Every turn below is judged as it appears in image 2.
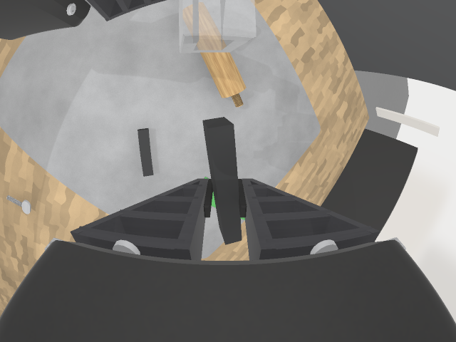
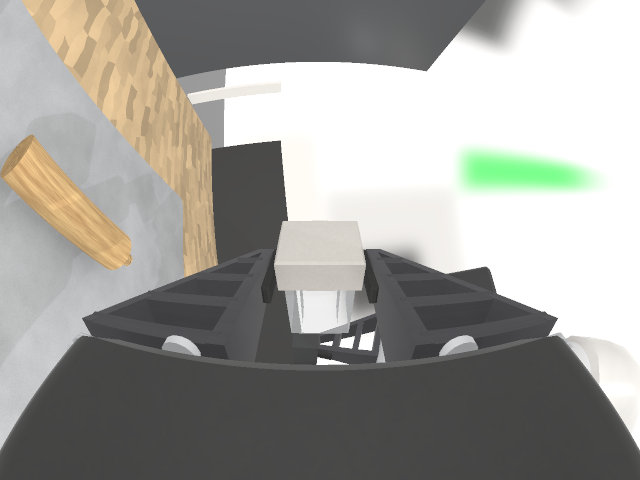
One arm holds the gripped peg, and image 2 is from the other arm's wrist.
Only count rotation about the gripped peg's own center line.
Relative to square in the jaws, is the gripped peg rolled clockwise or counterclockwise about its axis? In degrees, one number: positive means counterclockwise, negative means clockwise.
+15
